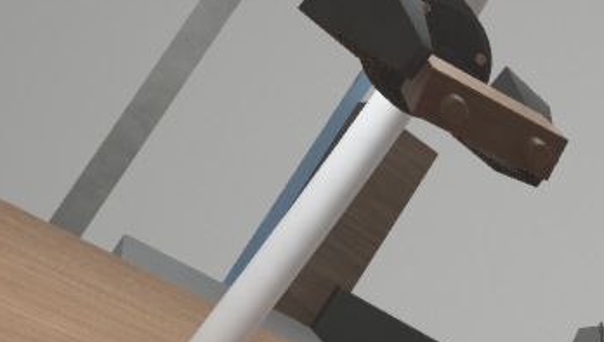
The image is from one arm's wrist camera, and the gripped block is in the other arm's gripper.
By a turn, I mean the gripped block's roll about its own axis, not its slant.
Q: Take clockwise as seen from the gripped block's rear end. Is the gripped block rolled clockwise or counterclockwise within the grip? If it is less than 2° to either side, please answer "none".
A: Clockwise
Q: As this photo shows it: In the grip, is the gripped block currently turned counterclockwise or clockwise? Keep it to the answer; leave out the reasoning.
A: Counterclockwise
